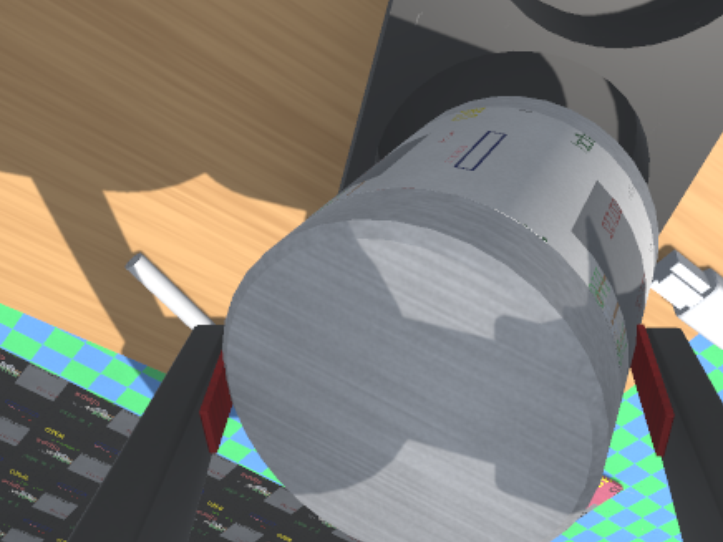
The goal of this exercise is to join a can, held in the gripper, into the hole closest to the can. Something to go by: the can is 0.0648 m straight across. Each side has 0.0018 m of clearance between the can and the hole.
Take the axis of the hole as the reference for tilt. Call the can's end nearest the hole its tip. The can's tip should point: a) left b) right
a
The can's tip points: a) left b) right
b
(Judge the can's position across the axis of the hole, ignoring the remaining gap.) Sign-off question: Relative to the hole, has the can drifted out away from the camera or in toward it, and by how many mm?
Out away from the camera, 1.3 mm
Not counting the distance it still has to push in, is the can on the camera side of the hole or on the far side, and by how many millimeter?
On the far side, 1.3 mm.
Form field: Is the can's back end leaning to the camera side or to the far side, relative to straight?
The back end leans 14° to the camera side.
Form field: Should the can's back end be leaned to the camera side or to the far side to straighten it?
The back end should be leaned 14° to the far side.
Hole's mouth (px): (510, 185)
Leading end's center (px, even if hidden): (515, 235)
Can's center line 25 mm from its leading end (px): (485, 281)
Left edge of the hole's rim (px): (376, 203)
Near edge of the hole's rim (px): (495, 53)
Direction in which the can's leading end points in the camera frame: [0.34, -0.49, 0.80]
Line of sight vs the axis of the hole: 32°
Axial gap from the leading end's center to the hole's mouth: 19.6 mm
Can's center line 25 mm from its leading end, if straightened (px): (523, 304)
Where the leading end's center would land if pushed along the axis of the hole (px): (510, 189)
